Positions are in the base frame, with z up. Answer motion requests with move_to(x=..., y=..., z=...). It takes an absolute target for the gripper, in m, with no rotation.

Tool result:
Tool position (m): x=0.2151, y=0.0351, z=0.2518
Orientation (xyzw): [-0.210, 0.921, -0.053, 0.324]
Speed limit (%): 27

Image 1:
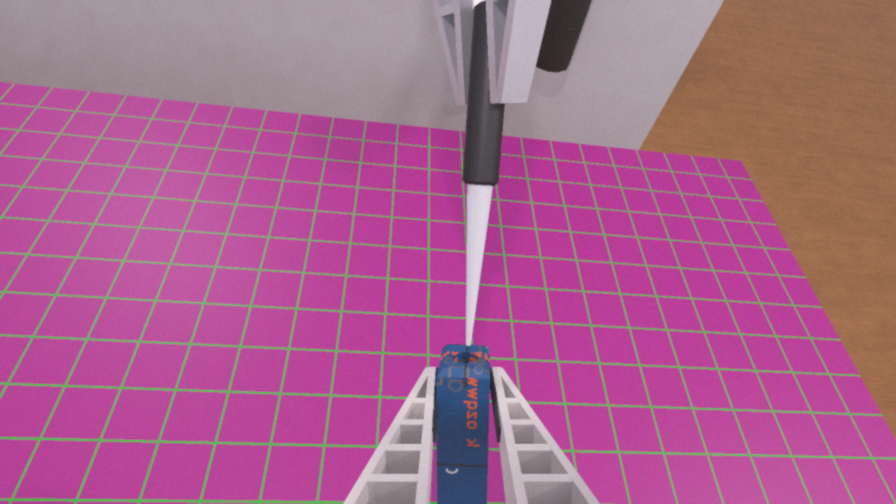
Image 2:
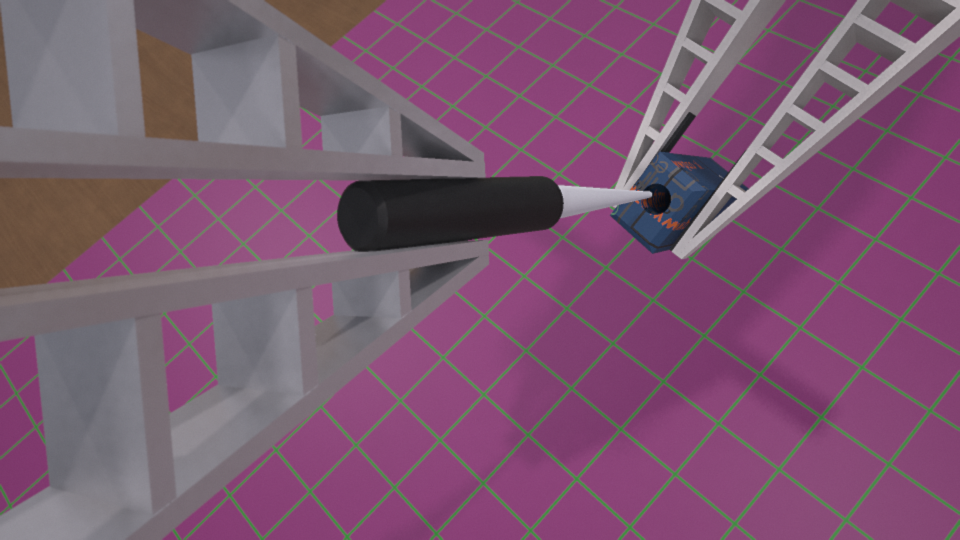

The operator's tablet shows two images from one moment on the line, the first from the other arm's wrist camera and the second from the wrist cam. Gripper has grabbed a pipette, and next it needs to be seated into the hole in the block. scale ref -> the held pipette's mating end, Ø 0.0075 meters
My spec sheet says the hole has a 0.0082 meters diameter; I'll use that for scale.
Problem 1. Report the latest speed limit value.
27%
